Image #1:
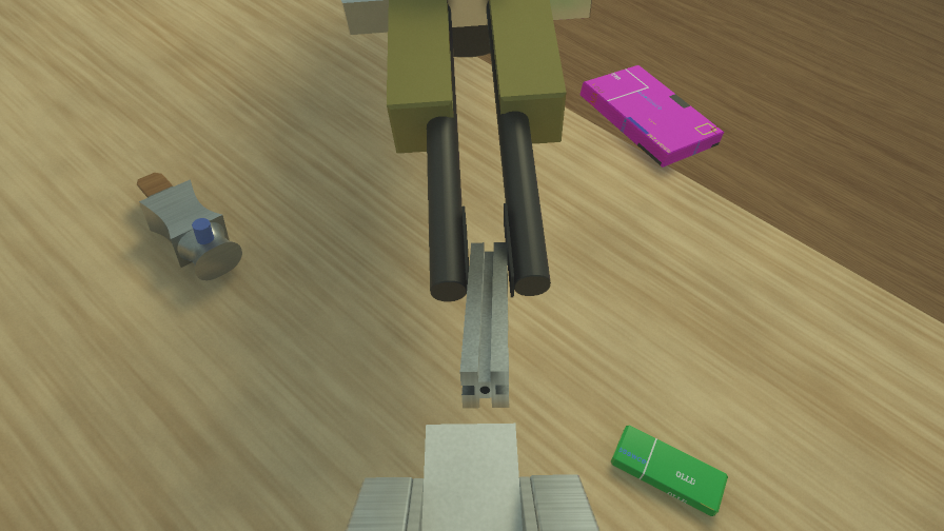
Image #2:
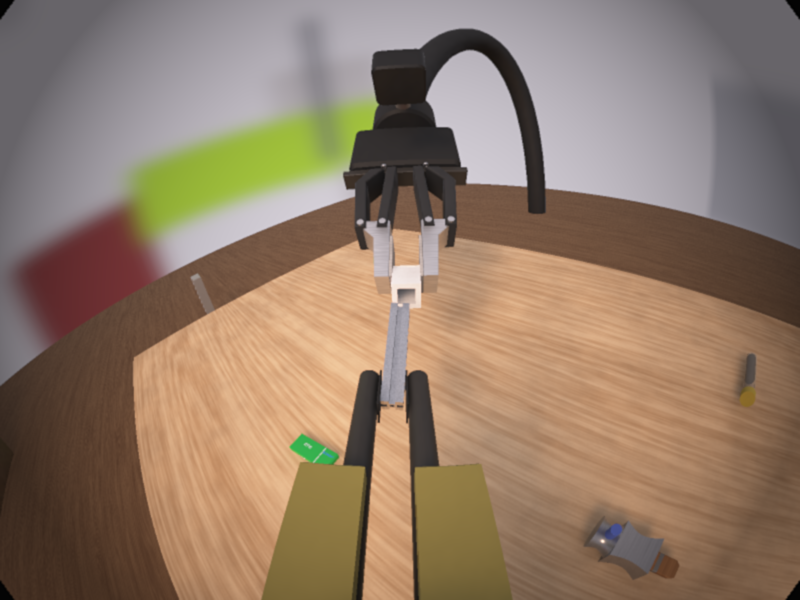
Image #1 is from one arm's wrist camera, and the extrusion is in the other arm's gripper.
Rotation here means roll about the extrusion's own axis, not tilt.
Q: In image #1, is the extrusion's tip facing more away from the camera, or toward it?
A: toward
